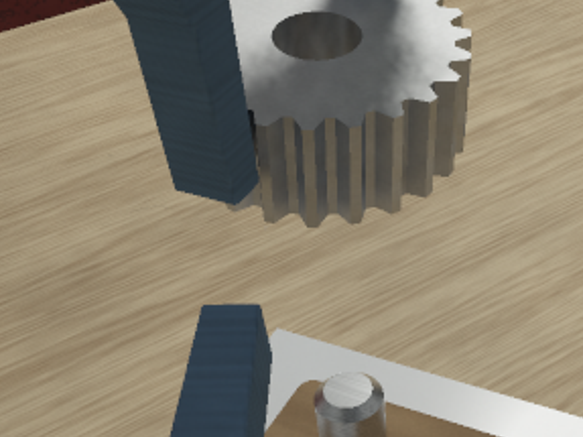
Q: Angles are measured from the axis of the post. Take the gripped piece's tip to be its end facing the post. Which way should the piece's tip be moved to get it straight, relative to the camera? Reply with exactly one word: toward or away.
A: toward

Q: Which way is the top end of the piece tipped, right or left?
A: It's tipped right.

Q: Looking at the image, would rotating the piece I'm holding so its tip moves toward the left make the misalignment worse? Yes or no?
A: Yes

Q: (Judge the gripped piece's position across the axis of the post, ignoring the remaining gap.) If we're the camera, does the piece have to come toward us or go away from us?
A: toward us

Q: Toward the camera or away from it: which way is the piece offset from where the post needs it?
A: Away

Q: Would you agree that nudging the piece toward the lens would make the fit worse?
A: No
